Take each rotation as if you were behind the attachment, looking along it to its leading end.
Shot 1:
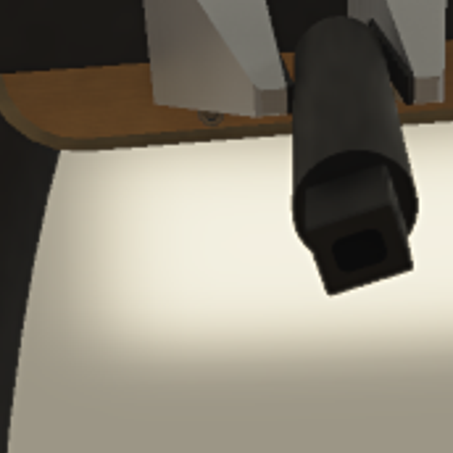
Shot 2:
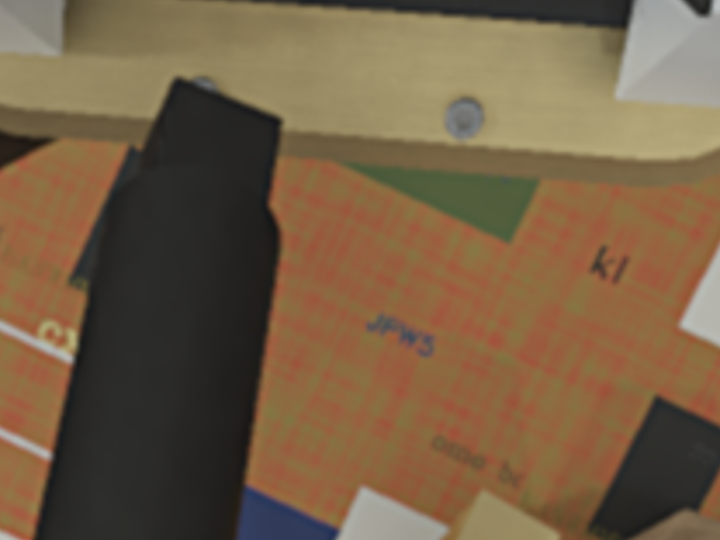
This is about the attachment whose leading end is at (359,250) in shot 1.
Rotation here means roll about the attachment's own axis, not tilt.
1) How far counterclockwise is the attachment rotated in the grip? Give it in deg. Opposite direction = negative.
-17

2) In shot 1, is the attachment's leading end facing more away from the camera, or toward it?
toward

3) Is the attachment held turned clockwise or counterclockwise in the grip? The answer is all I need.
clockwise
